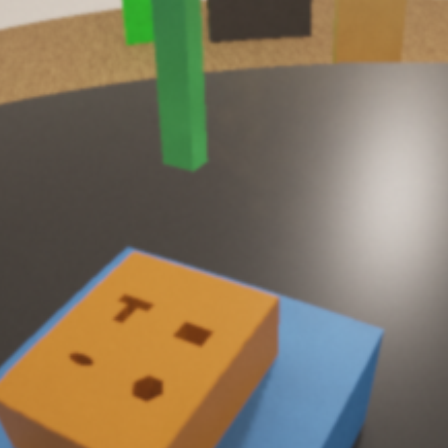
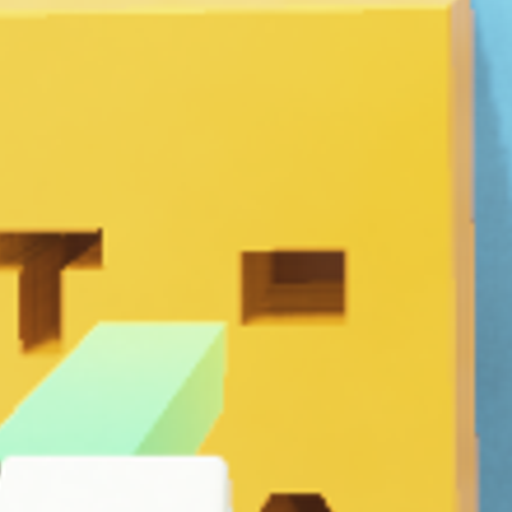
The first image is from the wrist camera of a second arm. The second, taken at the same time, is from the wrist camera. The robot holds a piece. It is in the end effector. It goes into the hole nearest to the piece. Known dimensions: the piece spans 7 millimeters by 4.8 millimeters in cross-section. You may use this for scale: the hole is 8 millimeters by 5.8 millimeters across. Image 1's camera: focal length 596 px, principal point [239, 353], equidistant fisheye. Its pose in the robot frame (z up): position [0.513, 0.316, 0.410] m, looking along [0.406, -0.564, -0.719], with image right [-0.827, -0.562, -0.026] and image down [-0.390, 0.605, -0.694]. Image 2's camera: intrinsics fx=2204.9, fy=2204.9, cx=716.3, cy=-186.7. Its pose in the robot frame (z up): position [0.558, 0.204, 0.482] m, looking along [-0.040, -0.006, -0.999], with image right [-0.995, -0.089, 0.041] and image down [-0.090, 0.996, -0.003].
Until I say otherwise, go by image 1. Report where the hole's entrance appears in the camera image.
[193, 333]
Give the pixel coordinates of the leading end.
[185, 162]
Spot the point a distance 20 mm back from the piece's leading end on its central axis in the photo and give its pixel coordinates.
[179, 66]
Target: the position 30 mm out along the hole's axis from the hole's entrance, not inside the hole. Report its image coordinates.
[181, 227]
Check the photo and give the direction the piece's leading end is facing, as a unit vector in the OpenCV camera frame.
[0.00, 0.69, 0.72]
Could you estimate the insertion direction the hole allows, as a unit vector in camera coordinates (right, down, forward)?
[0.03, 0.69, 0.72]
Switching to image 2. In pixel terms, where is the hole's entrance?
[293, 287]
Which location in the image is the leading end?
[161, 365]
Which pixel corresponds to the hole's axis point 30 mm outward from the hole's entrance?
[220, 390]
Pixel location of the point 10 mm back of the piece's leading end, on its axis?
[125, 412]
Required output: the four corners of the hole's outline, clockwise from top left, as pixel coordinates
[239, 250], [345, 248], [346, 324], [240, 326]
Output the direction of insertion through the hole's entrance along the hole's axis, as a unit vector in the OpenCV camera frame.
[-0.04, 0.00, 1.00]
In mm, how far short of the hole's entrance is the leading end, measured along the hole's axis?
42 mm
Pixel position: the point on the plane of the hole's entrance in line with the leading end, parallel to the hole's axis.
[279, 227]
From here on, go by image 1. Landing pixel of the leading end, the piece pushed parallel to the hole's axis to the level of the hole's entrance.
[199, 320]
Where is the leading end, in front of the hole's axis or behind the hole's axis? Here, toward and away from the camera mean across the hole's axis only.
behind
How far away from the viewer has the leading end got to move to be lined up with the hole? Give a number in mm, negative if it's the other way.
-4
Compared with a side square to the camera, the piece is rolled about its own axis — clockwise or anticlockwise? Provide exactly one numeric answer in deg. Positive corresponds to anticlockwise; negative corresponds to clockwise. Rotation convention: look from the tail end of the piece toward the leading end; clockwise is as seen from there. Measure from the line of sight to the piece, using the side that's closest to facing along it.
-36
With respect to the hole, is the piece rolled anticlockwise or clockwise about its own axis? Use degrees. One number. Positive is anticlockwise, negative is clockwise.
-2
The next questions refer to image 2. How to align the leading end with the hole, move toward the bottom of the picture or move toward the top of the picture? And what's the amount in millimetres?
5 mm down
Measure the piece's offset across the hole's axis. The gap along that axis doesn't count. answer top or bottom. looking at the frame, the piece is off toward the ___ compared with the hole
top
